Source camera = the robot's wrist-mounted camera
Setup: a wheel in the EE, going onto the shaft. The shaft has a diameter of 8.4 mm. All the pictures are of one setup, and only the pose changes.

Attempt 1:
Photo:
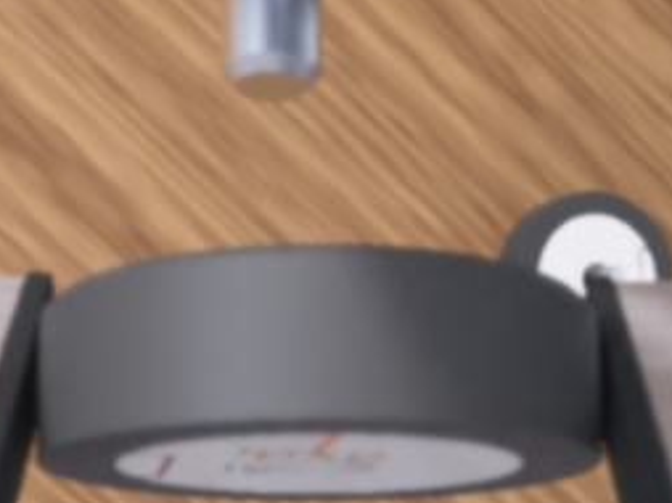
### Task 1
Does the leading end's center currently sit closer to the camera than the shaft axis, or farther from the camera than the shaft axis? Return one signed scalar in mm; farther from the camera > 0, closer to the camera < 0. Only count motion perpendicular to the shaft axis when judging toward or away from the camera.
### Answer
-0.4

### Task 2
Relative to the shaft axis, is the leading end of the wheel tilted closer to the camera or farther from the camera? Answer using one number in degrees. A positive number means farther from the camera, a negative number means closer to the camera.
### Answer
-3

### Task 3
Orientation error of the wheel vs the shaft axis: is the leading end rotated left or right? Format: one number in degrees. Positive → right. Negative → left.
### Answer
0
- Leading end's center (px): (318, 317)
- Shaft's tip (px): (271, 87)
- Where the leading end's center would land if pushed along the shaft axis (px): (319, 85)
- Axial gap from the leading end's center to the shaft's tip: 19.8 mm

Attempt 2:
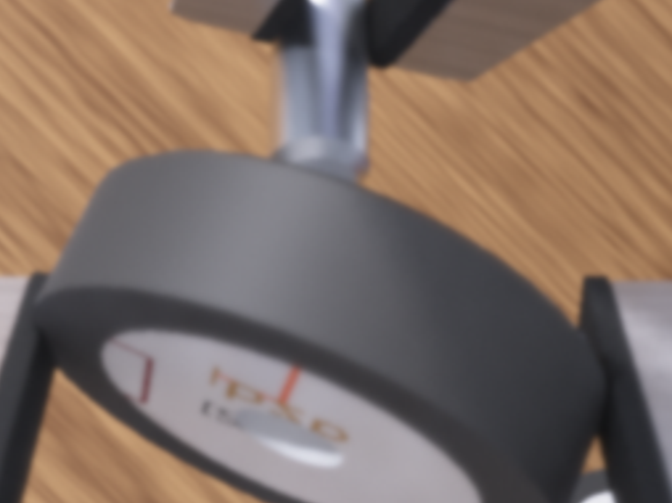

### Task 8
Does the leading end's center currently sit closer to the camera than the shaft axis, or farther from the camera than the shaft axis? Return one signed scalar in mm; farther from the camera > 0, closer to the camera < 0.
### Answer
1.4

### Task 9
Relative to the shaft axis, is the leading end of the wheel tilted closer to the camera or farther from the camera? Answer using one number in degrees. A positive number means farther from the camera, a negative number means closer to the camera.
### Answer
-7

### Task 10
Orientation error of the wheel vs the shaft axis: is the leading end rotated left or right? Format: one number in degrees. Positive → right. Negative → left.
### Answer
22
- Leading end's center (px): (347, 305)
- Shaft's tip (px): (318, 179)
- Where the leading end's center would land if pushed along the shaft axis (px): (346, 188)
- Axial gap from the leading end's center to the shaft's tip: 11.1 mm

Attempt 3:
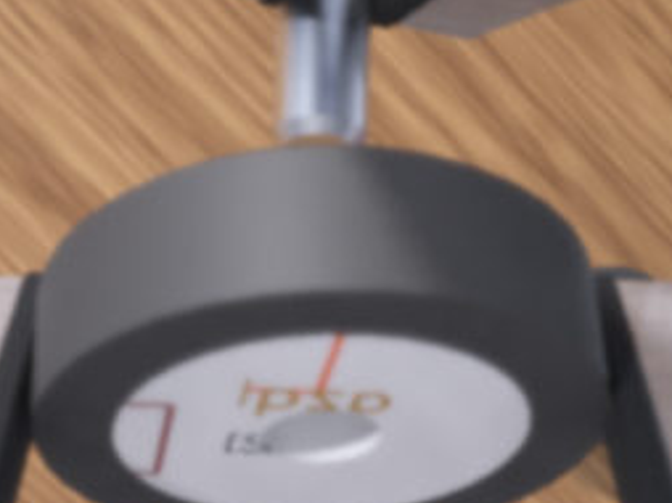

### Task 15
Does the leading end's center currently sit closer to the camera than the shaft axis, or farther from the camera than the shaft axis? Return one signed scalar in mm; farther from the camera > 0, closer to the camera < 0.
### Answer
-7.0

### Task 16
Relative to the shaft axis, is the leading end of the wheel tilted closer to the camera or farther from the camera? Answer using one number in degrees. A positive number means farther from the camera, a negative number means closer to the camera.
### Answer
11

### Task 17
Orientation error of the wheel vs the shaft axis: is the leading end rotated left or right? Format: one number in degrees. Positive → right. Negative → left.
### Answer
-4
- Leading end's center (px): (315, 300)
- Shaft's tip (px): (318, 148)
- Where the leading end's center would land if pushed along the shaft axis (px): (323, 112)
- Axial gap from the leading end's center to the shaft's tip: 16.2 mm

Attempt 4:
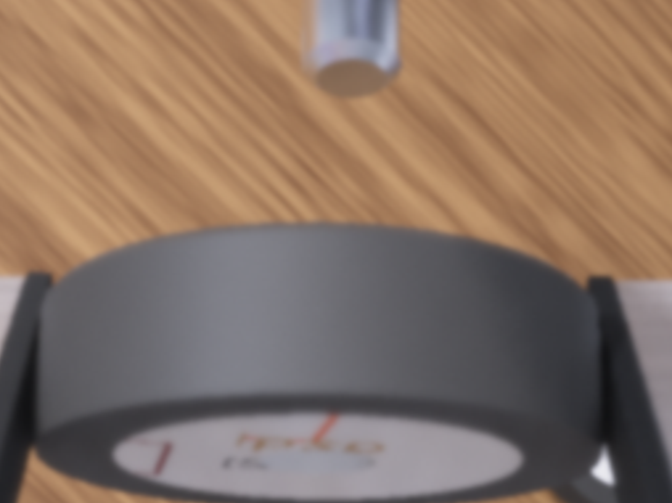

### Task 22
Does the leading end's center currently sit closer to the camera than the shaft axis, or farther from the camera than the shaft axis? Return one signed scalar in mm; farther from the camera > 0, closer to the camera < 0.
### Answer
0.3

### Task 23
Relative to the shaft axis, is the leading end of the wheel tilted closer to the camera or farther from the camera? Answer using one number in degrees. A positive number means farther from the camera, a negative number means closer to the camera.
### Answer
-7

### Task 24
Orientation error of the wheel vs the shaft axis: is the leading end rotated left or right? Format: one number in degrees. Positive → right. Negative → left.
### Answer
0
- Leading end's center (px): (319, 314)
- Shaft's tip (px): (351, 79)
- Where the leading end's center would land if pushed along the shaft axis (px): (321, 80)
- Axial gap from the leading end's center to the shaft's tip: 21.5 mm

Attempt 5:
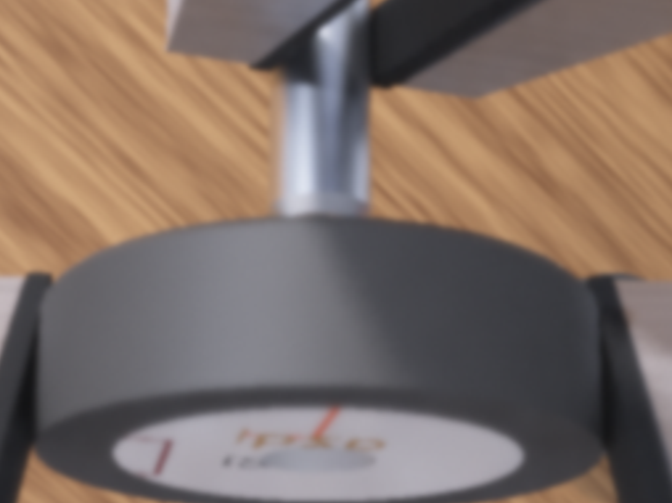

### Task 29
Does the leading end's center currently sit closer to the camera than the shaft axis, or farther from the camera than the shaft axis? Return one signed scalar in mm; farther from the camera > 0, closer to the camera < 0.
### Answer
0.0

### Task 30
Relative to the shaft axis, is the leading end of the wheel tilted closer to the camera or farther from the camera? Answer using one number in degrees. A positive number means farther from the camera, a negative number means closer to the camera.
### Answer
0

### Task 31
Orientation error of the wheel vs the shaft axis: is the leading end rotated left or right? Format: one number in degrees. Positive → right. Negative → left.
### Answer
0
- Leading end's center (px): (319, 312)
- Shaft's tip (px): (319, 225)
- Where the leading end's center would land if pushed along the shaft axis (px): (319, 225)
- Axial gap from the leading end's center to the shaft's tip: 7.3 mm

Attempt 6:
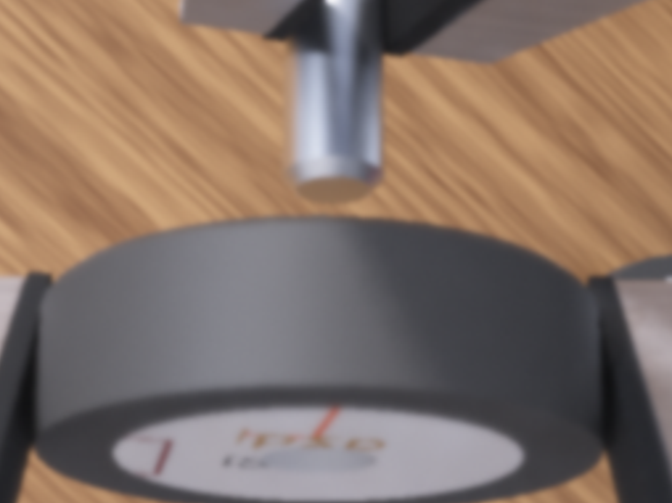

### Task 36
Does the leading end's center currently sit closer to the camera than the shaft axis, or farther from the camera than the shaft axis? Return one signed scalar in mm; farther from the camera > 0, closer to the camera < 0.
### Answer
-1.6

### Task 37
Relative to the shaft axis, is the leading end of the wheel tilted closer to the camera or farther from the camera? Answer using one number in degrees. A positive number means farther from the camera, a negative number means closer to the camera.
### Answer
0

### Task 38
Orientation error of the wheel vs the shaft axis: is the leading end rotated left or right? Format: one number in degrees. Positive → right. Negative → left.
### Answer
0
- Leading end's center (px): (319, 312)
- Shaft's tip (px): (333, 190)
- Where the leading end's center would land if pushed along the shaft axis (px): (320, 182)
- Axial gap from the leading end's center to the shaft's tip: 11.0 mm

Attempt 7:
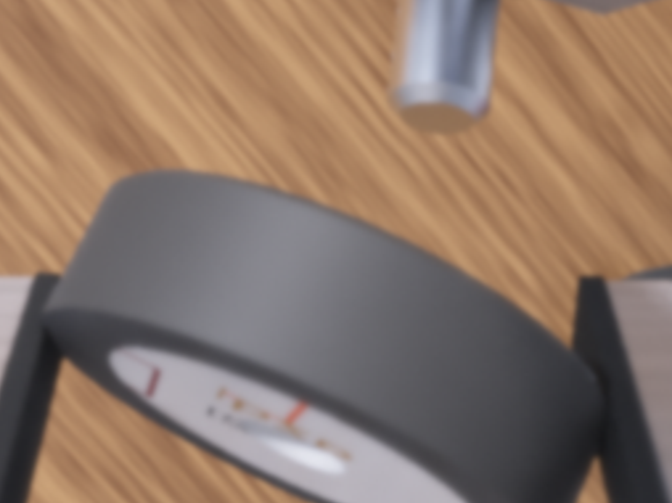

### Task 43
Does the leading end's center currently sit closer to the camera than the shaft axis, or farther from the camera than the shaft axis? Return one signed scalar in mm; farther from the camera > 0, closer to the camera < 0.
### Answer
1.3

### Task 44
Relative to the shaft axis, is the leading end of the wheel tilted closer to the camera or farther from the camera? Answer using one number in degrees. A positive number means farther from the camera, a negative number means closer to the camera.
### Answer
-1

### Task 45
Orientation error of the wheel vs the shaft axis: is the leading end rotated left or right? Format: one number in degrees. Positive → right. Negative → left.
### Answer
18
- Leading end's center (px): (355, 312)
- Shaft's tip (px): (437, 118)
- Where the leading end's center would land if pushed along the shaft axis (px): (378, 118)
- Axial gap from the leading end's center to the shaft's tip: 16.7 mm

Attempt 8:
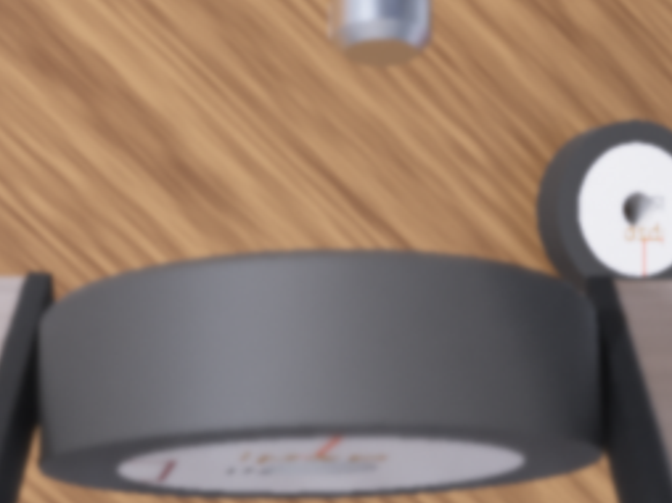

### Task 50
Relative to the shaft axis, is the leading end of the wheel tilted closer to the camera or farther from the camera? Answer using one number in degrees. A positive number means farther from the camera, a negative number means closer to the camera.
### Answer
0

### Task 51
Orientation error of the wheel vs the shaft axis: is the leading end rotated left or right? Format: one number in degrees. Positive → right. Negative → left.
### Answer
-2
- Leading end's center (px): (317, 318)
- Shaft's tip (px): (381, 52)
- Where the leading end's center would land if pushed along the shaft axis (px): (319, 52)
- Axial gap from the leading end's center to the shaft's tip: 22.2 mm
